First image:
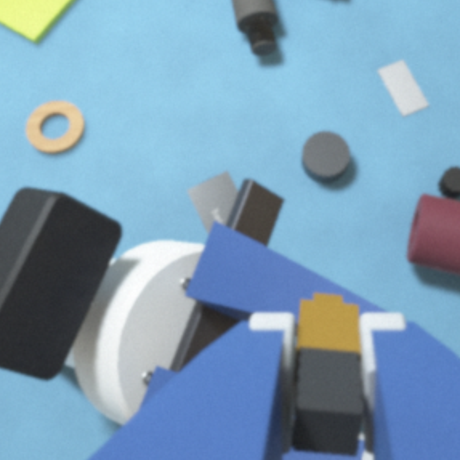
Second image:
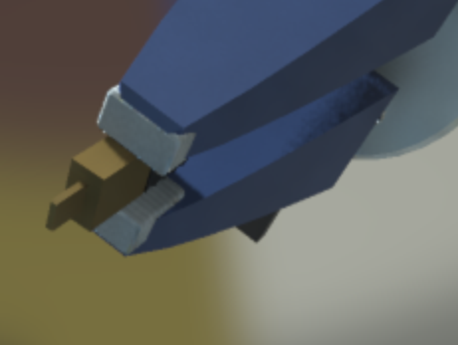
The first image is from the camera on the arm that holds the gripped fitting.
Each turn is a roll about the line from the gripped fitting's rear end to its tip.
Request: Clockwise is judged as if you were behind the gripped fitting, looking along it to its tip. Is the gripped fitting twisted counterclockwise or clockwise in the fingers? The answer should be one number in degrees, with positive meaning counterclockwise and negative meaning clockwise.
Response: -6
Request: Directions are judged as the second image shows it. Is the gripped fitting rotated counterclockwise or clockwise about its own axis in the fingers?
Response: Counterclockwise
